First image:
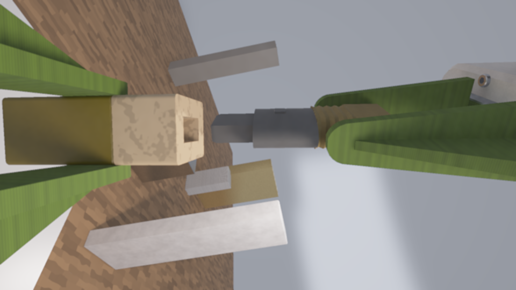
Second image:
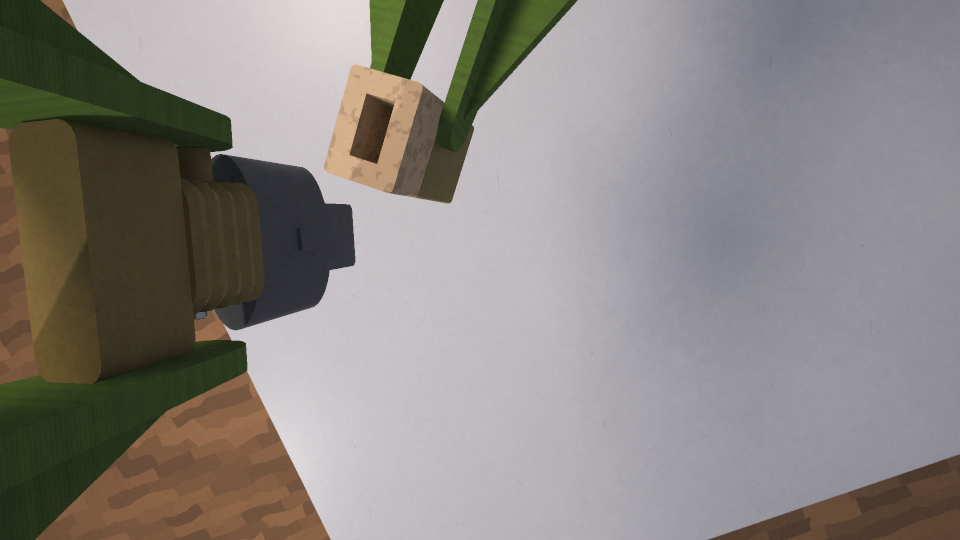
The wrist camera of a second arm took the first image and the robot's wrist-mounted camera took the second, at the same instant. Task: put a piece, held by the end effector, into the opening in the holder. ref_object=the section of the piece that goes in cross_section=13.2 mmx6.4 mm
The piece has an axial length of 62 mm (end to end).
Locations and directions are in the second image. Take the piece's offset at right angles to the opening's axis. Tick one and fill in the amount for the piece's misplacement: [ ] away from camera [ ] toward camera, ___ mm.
Away from camera, 2 mm
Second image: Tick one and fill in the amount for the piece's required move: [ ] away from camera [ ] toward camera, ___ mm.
Toward camera, 2 mm
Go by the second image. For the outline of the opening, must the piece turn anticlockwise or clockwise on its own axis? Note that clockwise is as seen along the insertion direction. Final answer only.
Clockwise
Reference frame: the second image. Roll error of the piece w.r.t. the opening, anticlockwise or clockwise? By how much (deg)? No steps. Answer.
Anticlockwise, 21°
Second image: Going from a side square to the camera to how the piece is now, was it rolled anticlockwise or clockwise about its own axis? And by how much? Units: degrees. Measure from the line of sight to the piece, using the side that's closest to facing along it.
Clockwise, 1°
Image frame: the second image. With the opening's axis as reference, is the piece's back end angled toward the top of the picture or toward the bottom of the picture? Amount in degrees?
Down, 2°
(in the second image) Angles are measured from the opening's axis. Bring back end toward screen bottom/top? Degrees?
Toward screen top, 2°
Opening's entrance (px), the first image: (191, 129)
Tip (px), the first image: (214, 127)
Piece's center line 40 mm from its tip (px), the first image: (324, 126)
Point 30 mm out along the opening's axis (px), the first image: (299, 128)
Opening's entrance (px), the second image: (371, 128)
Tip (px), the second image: (342, 235)
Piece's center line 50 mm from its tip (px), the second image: (149, 249)
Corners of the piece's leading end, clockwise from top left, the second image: (328, 209), (352, 208), (355, 261), (332, 262)
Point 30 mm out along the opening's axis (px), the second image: (290, 92)
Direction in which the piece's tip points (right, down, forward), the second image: [0.24, -0.10, 0.97]
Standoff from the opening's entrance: 1 mm
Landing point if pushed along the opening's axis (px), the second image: (344, 235)
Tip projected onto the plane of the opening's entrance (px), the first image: (212, 127)
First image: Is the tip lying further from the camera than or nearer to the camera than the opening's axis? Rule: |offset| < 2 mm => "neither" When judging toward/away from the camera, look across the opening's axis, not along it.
Further
